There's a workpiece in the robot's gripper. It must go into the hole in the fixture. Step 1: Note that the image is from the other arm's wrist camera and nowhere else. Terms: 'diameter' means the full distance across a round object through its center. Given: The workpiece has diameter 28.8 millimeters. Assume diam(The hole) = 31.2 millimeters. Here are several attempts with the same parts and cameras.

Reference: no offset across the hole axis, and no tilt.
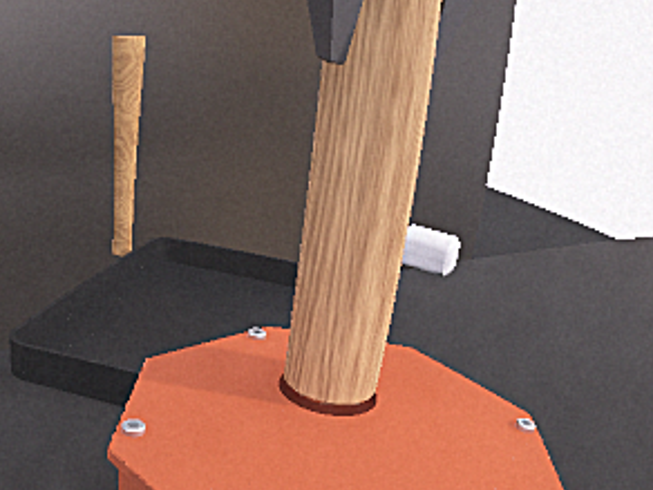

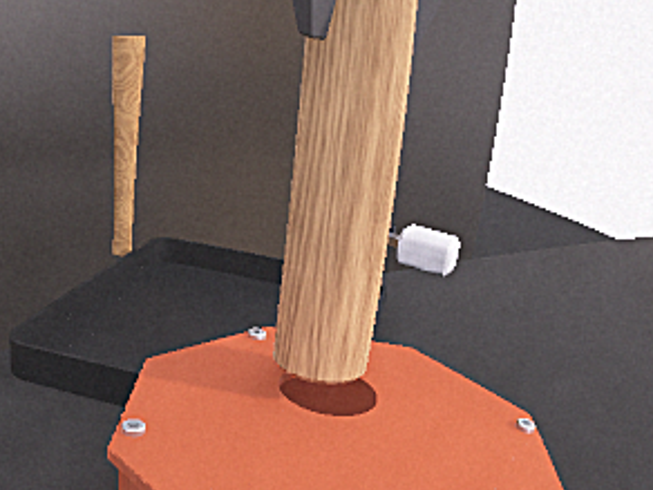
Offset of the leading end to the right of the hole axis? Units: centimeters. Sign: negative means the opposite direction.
-0.41
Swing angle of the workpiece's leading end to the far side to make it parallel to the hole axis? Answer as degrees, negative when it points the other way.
3
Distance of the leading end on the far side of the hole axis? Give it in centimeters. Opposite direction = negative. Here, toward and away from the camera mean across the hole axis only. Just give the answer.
0.12

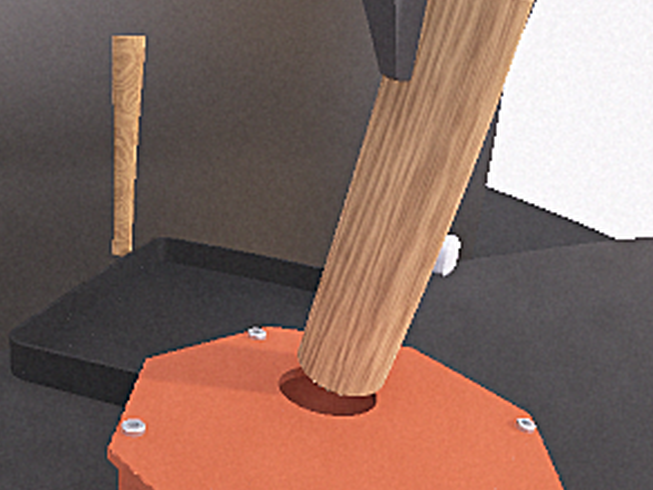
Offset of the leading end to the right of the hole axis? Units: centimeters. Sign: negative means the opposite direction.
0.25
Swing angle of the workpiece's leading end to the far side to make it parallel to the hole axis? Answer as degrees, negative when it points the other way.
-12
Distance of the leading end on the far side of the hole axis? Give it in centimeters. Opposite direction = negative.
0.68

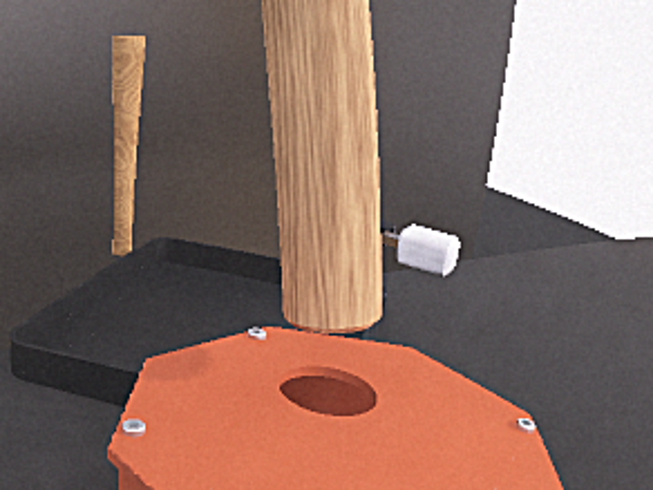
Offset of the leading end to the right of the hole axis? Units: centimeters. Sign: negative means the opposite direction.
-0.23
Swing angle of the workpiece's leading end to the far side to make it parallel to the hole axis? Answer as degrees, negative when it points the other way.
5

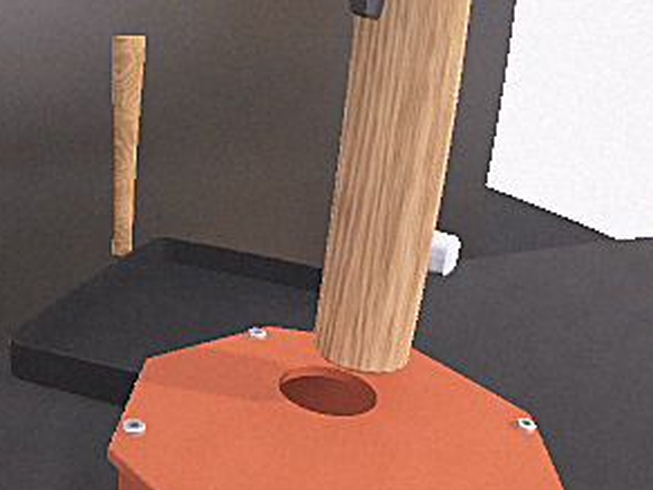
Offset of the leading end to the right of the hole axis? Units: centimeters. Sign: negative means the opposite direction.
0.73
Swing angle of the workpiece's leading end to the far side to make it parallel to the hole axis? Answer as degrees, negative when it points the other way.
0
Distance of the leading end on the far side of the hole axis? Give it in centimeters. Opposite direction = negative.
-0.12
